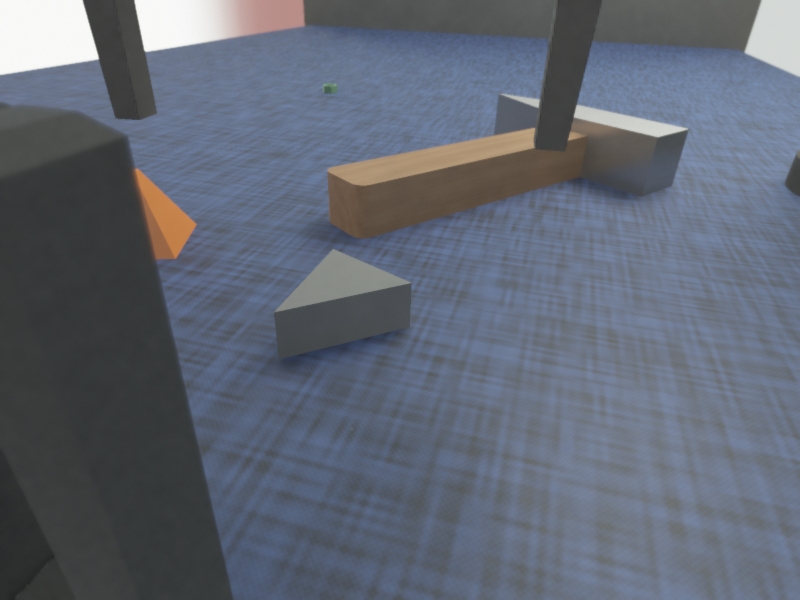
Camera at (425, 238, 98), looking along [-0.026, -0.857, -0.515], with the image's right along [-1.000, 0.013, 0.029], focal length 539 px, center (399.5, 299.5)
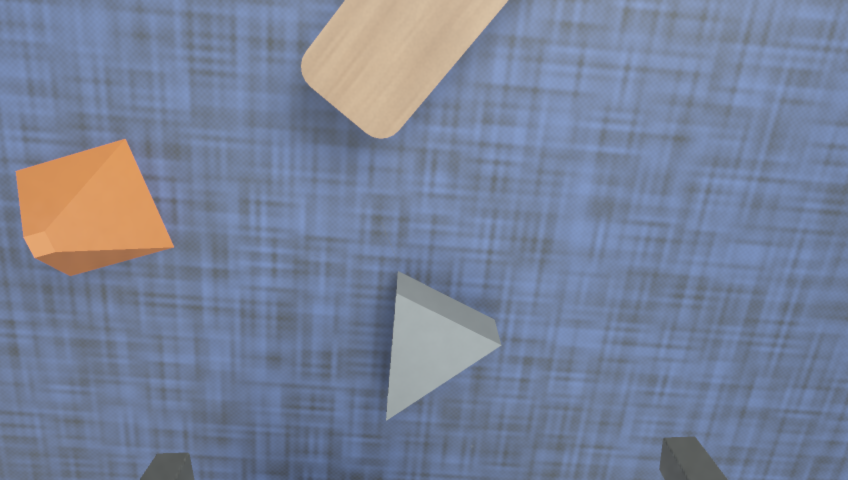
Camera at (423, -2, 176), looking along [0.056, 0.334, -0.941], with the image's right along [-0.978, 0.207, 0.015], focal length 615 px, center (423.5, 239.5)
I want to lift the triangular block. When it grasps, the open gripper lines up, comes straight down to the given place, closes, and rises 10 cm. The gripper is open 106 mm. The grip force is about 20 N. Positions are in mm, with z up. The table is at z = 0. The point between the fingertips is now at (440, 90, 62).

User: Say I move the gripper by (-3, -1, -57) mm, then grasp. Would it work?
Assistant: Yes

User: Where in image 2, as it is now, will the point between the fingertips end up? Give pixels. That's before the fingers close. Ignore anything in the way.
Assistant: (432, 334)

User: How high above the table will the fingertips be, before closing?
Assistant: 6 mm
